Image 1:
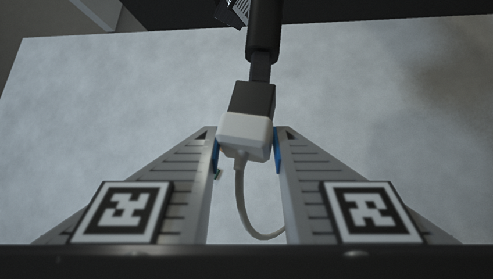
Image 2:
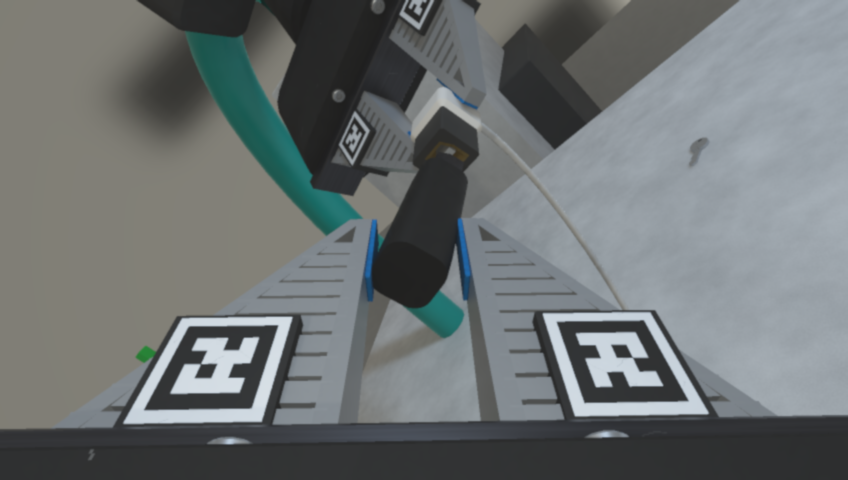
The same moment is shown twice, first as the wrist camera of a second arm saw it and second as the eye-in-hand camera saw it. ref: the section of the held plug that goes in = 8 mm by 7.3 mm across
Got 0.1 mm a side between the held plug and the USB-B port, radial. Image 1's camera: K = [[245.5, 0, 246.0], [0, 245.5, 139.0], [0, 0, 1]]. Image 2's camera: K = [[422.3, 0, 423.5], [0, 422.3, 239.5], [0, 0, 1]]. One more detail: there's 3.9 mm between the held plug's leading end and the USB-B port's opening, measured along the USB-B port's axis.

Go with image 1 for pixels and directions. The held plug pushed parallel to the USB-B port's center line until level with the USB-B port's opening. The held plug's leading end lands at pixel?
[256, 93]

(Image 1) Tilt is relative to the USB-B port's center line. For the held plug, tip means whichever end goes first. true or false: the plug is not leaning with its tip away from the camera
false

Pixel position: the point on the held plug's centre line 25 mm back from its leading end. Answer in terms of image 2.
[430, 208]

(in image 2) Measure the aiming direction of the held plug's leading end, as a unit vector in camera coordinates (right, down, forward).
[0.17, -0.52, 0.84]

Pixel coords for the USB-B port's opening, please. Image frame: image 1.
[256, 93]

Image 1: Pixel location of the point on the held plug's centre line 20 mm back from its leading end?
[263, 38]

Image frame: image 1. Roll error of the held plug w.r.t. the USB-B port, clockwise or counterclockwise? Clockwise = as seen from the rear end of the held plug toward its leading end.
counterclockwise

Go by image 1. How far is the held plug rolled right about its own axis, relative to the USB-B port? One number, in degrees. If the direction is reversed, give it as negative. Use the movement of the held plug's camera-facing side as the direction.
8

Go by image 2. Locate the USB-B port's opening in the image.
[445, 158]

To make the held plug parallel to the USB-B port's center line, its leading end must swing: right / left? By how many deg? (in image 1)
7° left

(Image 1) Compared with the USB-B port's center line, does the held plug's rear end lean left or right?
left

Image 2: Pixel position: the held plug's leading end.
[445, 166]

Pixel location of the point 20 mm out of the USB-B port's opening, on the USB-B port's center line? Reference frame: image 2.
[444, 203]

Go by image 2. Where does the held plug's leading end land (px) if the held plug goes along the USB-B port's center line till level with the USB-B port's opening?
[445, 159]

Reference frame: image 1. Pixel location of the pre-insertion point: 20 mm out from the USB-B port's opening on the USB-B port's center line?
[266, 53]

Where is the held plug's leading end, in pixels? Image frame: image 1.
[258, 85]
